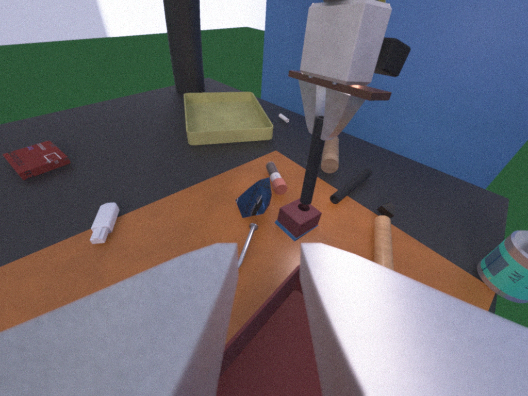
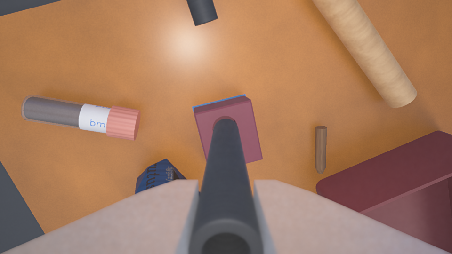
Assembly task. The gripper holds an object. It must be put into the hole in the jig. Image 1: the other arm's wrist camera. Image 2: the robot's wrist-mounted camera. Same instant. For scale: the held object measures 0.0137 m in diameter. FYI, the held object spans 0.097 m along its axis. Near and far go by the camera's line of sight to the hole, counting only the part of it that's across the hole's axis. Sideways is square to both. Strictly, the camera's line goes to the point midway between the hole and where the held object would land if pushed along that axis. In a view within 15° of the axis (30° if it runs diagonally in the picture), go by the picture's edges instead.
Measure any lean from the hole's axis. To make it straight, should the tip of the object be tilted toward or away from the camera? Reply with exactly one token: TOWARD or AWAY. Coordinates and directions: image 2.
TOWARD

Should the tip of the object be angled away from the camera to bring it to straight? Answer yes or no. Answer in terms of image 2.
no

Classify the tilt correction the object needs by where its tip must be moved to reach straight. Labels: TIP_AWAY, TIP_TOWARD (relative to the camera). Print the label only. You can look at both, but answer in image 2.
TIP_TOWARD

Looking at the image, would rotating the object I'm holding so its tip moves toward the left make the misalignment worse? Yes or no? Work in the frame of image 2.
No
